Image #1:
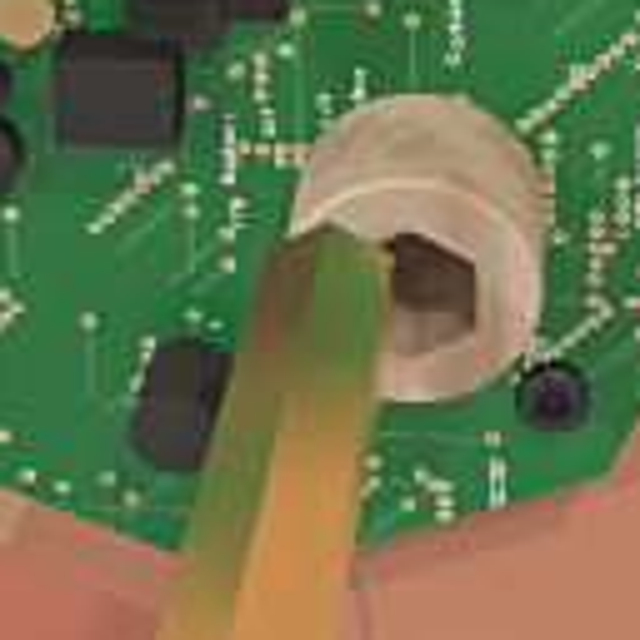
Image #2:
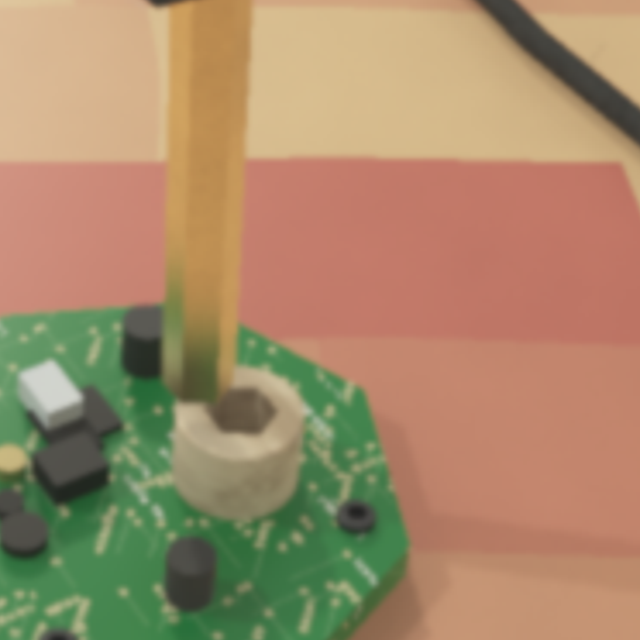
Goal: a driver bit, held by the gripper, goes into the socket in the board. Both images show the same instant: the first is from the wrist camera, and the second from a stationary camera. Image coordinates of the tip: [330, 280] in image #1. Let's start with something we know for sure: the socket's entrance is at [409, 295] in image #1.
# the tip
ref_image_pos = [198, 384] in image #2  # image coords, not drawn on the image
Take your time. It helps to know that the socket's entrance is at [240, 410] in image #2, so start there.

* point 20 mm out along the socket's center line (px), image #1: [388, 480]
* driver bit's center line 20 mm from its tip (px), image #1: [289, 460]
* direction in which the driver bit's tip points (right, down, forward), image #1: [0.12, -0.35, 0.93]
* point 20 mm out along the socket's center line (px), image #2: [252, 299]
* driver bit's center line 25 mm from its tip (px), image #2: [203, 239]
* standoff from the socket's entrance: 4 mm
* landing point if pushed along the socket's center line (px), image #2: [196, 406]
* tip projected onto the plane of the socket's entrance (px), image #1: [336, 247]

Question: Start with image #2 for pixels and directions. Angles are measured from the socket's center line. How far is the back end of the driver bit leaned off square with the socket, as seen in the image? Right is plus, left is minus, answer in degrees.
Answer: -2°

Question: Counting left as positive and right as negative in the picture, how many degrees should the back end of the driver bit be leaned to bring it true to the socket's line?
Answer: -2°

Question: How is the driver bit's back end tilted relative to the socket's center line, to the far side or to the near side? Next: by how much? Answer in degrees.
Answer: 0°

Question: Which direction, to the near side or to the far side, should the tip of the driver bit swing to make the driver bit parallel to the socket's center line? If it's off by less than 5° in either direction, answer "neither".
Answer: neither
